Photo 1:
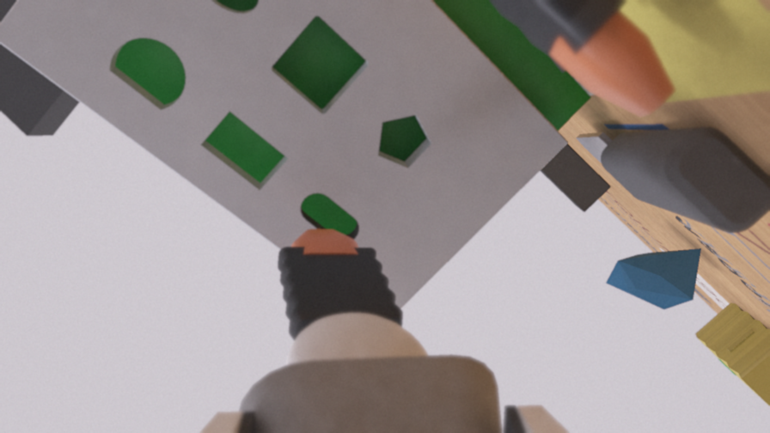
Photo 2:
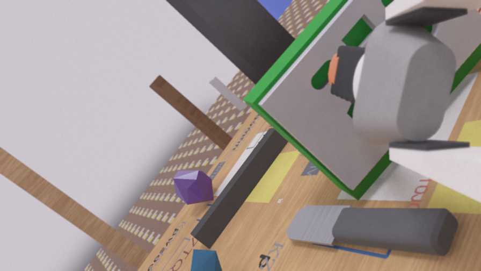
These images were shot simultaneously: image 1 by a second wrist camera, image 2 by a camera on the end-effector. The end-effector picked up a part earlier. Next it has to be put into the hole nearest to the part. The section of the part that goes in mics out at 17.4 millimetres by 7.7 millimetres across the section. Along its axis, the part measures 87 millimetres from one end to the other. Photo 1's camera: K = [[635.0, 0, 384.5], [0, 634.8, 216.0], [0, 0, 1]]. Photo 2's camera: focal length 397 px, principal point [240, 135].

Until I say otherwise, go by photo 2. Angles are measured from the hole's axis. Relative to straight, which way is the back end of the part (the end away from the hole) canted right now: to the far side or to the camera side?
Camera side
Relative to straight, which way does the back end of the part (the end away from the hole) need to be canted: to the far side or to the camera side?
Far side
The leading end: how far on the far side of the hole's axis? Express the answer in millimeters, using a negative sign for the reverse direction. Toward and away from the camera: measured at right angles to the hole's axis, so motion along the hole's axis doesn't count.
0
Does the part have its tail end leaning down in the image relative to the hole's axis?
yes
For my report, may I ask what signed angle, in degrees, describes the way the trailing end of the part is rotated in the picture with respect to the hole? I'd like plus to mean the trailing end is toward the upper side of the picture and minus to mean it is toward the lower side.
-5°
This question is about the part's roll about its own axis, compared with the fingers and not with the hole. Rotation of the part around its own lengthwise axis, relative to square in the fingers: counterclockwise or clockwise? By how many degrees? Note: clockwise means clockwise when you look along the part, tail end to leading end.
clockwise, 9°
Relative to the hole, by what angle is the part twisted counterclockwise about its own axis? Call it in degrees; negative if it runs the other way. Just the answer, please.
36
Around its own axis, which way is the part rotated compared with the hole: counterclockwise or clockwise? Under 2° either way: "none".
counterclockwise
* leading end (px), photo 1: [320, 236]
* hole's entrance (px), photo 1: [330, 219]
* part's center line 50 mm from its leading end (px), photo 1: [358, 361]
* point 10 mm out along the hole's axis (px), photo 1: [332, 233]
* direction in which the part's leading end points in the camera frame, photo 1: [-0.24, -0.46, 0.86]
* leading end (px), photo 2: [333, 68]
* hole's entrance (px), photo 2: [324, 74]
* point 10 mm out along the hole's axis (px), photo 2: [332, 75]
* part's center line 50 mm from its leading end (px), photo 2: [374, 79]
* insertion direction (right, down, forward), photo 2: [-0.20, -0.16, 0.97]
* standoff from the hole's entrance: 11 mm
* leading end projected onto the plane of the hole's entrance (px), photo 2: [324, 68]
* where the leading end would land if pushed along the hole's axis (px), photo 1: [318, 219]
